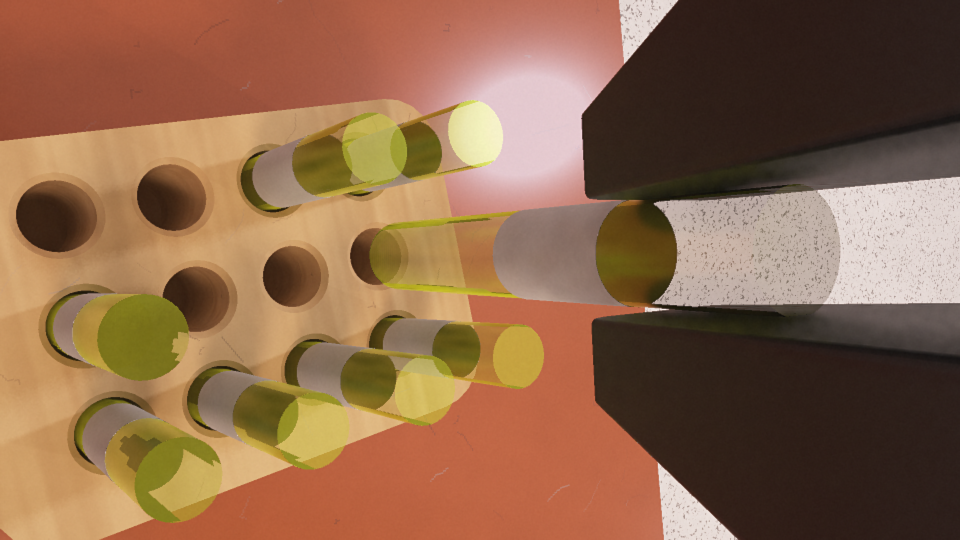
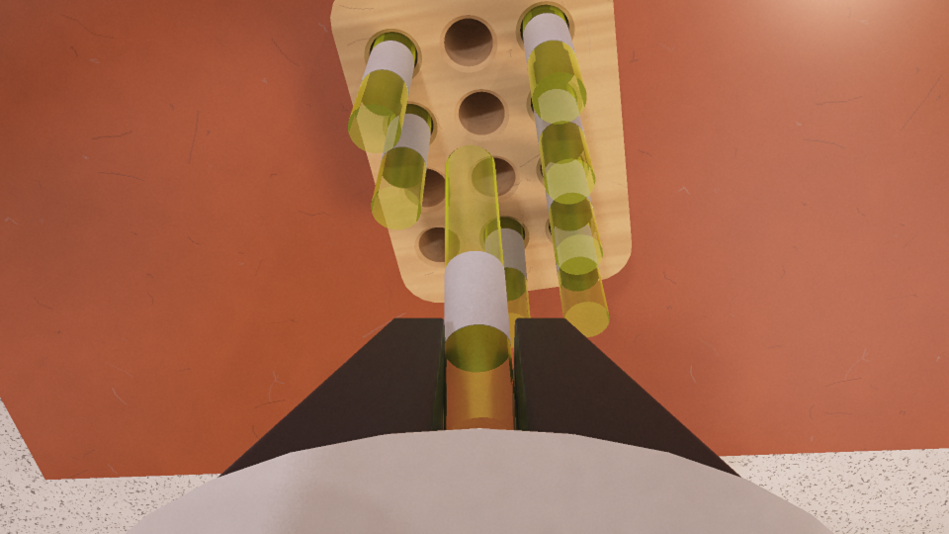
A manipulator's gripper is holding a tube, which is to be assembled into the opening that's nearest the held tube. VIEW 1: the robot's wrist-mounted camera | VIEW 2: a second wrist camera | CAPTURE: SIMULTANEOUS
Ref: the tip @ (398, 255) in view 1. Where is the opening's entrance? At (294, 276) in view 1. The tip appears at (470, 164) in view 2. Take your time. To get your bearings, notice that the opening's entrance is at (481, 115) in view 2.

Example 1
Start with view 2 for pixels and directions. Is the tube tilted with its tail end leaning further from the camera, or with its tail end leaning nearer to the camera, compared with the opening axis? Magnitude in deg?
Further, 4.3 degrees
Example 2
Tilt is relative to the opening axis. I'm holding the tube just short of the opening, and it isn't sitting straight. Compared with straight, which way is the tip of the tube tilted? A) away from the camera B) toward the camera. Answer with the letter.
B
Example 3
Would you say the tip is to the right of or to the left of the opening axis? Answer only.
Left
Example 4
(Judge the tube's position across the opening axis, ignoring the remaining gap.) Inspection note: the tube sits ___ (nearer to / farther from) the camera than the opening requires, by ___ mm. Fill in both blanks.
Nearer to, 3 mm
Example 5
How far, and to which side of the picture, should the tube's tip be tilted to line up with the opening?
1.8° to the right
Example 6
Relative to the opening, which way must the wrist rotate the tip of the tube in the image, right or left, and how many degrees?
Right, 1.8 degrees
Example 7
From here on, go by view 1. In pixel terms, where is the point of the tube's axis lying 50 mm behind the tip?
(606, 253)
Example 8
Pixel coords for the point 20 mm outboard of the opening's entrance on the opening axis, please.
(341, 274)
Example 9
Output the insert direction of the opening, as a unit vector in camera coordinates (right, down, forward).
[-0.58, 0.02, 0.81]
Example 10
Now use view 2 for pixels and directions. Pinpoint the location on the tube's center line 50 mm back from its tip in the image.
(476, 328)
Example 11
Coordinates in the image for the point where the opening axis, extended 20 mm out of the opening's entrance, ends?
(481, 151)
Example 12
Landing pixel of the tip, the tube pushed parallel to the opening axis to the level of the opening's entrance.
(471, 102)
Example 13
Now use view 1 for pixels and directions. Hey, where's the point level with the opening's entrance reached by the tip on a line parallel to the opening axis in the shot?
(311, 262)
